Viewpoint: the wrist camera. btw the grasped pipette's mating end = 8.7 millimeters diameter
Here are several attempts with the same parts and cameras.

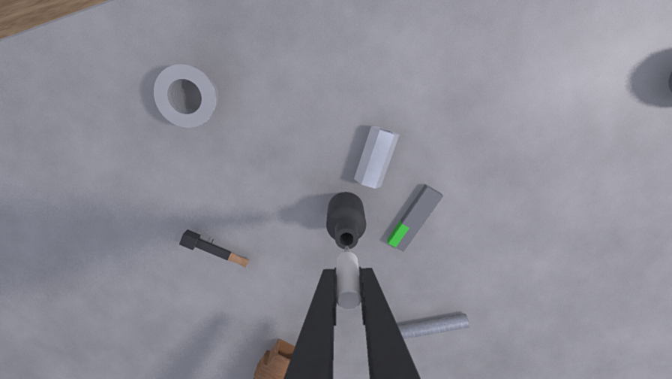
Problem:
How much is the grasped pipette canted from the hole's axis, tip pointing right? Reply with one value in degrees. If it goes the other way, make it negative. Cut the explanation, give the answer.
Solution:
0.0
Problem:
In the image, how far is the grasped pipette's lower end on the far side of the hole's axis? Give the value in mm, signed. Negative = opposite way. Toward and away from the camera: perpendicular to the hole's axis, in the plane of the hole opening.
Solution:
0.0
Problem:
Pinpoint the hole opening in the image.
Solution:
x=346, y=239
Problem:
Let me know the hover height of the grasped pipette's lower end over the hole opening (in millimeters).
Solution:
11.6

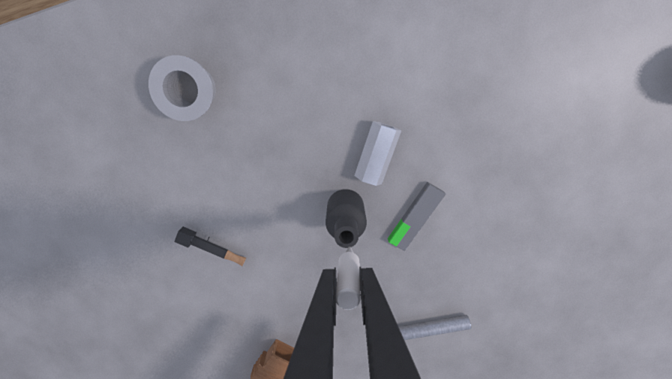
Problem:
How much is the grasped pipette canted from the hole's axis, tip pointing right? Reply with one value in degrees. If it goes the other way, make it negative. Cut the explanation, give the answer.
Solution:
2.1
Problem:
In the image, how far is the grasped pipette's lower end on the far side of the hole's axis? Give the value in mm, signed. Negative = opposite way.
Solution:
4.7
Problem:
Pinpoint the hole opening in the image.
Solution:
x=346, y=237
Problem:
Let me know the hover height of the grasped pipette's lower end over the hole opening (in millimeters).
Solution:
5.6

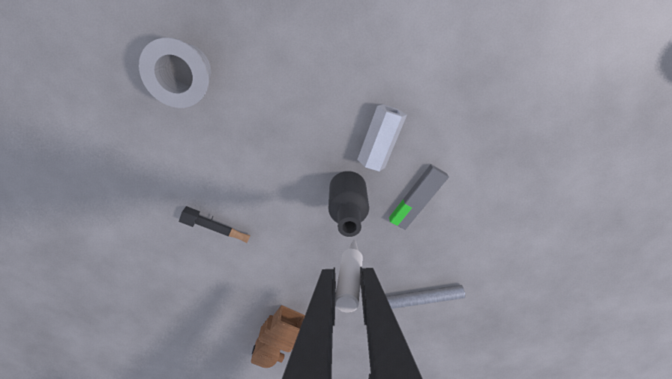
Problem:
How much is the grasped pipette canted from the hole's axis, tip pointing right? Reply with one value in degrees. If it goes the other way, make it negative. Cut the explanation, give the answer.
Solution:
6.1
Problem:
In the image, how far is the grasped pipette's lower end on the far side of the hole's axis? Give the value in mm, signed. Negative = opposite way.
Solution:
2.3
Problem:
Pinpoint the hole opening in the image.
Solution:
x=349, y=227
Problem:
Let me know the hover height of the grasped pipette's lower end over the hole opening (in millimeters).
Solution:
11.7

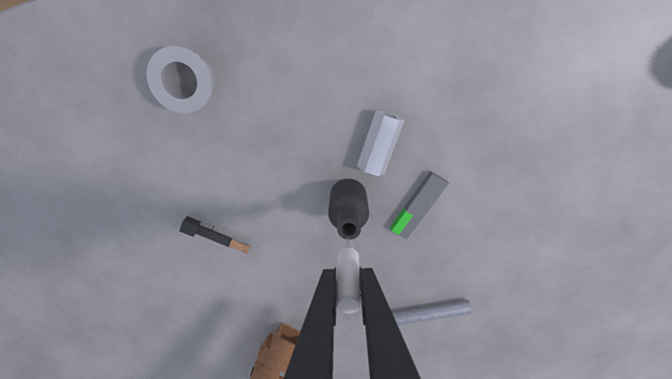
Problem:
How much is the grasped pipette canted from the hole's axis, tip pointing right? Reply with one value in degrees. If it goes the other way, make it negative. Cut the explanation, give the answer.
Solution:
0.8
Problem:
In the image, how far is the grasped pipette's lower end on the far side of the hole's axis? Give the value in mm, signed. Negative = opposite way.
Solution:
1.9
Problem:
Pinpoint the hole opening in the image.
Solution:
x=349, y=229
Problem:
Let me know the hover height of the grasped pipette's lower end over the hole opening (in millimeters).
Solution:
9.0

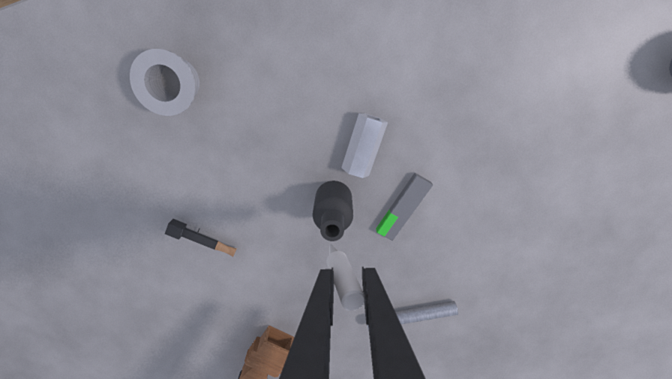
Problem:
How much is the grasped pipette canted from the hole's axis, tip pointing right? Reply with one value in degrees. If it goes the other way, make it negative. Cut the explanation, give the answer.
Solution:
-13.3
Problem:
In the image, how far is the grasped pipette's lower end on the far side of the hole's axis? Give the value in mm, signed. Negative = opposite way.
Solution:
4.8
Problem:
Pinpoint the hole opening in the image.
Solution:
x=332, y=230
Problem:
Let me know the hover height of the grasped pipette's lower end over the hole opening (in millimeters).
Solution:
10.1

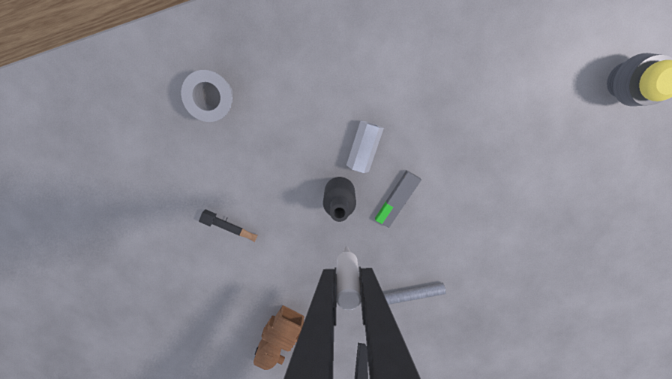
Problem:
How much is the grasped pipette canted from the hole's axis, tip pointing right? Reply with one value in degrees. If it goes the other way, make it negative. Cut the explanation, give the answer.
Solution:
-0.4
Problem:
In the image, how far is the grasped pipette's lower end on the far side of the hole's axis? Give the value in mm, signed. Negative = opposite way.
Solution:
-3.1
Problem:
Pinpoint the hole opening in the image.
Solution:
x=339, y=212
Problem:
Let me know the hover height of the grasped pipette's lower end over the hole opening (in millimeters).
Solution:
65.0

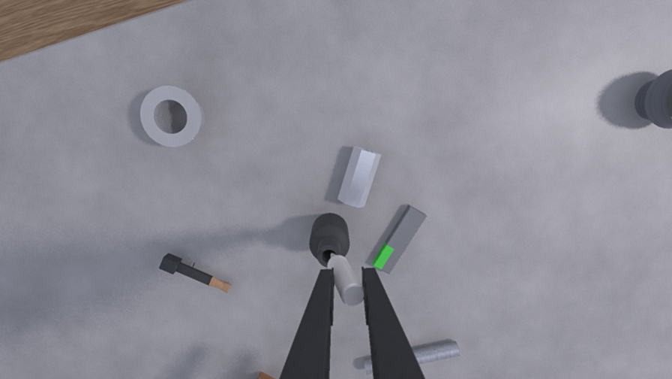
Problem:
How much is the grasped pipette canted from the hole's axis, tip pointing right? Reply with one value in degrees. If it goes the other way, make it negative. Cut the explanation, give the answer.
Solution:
-11.2
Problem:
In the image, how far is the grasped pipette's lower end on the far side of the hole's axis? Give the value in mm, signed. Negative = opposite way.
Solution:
-4.1
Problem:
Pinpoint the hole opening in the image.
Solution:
x=329, y=256
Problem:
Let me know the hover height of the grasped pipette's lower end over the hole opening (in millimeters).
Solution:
6.6

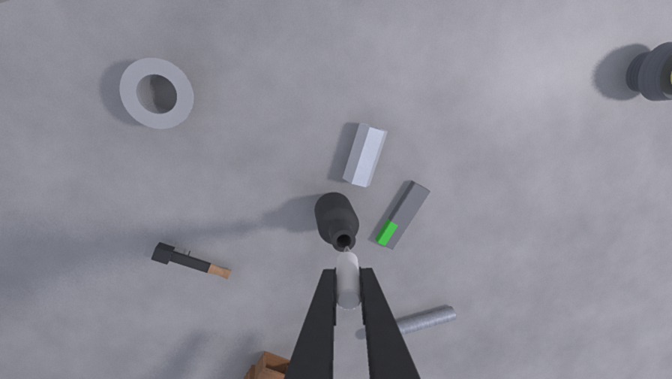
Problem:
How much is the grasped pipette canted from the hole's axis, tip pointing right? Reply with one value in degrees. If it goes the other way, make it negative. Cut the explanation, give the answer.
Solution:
8.2
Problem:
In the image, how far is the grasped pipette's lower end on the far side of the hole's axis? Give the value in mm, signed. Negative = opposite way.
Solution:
3.4
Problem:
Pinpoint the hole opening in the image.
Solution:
x=343, y=241
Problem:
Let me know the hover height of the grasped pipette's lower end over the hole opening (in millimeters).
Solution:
2.8
